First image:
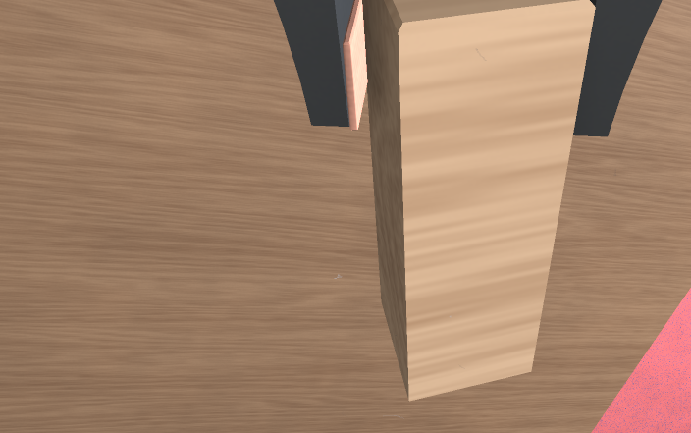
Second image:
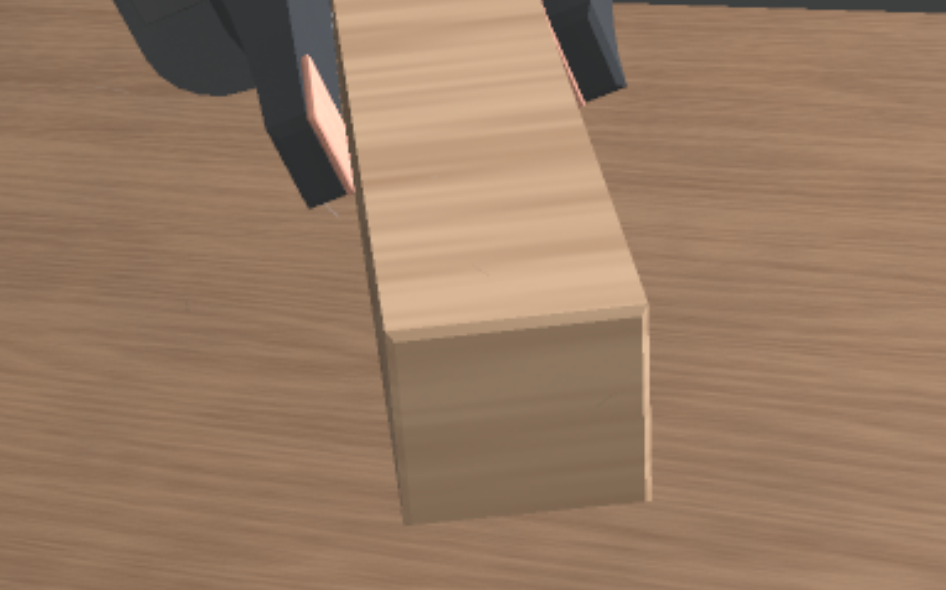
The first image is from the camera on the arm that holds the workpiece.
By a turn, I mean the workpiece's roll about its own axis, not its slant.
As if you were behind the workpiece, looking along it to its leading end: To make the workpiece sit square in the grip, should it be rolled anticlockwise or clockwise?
Clockwise

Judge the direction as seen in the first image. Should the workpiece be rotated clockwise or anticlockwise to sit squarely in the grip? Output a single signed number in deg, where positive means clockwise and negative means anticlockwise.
18.0
